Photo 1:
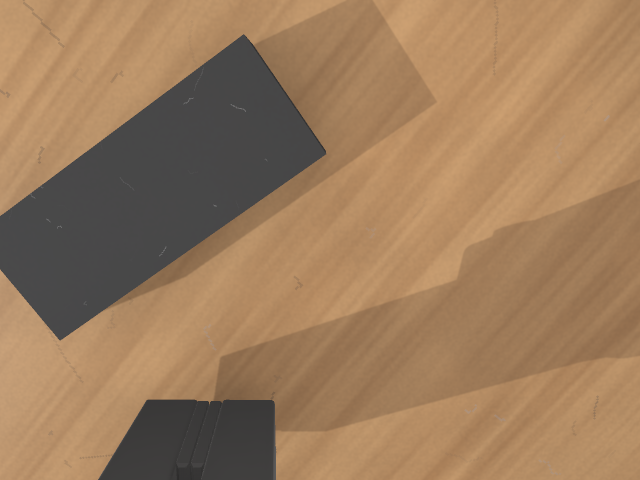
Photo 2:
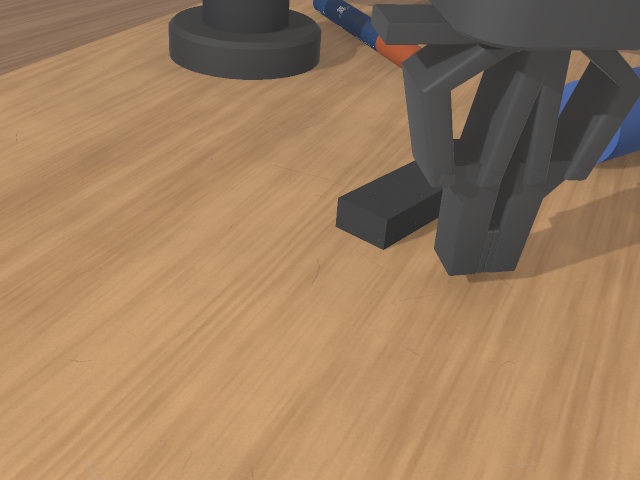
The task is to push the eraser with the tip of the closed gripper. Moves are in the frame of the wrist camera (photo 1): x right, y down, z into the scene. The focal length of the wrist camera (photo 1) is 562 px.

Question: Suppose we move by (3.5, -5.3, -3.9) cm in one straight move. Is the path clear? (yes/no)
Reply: yes

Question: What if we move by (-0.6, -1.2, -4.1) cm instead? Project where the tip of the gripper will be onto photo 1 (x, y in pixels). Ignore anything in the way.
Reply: (98, 447)

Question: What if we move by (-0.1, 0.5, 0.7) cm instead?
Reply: (215, 444)

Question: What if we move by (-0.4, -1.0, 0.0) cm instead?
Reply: (193, 380)
